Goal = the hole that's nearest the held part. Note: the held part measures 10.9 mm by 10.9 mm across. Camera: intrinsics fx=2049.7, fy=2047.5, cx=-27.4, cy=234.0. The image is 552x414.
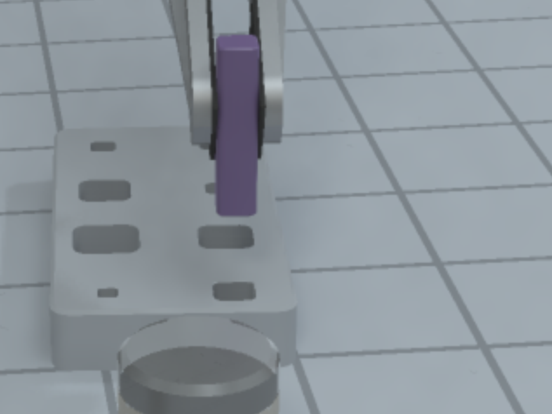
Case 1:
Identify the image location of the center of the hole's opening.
(234, 290)

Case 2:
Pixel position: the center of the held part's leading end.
(235, 208)

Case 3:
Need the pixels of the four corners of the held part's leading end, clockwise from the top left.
(216, 201), (252, 201), (255, 216), (218, 216)

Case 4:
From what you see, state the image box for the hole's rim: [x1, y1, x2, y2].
[211, 281, 256, 300]

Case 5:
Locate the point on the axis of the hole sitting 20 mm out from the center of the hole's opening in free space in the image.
(234, 226)

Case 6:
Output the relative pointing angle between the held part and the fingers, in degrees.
61°

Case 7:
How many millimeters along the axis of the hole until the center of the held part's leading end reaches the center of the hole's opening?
30 mm

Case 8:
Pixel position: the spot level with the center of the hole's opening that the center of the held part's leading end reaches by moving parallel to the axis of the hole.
(234, 305)

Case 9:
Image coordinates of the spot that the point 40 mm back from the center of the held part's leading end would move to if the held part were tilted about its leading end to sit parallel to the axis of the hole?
(237, 71)

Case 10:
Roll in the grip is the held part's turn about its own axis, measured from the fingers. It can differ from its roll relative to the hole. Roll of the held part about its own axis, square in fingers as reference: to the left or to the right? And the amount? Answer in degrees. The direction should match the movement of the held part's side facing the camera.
0°

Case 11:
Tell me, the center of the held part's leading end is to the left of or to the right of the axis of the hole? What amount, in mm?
0 mm

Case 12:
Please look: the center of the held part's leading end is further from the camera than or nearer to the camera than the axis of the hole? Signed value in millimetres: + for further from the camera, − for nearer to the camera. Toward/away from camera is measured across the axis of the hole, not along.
-9

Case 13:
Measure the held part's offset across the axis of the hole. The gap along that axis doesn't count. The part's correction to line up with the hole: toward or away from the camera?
Away

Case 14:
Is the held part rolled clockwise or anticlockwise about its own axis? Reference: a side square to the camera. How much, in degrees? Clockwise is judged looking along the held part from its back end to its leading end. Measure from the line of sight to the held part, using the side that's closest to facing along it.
anticlockwise, 4°

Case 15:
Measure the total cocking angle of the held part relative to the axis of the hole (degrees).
0°
